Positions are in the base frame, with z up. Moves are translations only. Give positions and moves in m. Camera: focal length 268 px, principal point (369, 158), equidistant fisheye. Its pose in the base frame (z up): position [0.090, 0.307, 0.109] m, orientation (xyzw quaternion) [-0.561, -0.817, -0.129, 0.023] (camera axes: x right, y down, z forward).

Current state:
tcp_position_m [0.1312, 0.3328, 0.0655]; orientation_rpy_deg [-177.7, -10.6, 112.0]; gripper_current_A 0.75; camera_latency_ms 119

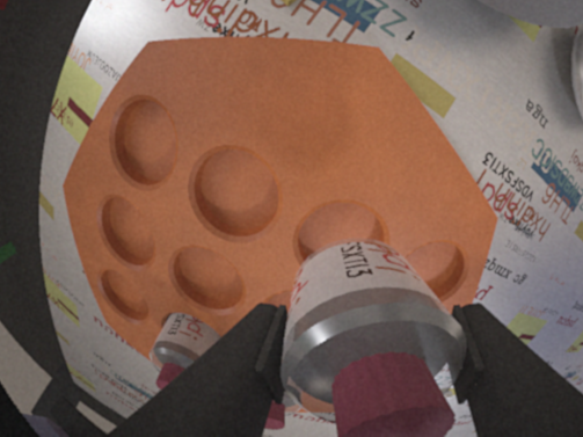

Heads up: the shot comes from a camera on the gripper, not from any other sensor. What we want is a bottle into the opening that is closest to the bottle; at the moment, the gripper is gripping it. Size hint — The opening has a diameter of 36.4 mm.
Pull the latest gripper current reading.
0.75 A
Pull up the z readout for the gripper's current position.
0.0655
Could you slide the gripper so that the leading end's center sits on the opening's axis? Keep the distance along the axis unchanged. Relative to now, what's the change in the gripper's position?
[0.0044, 0.0014, 0.0000]
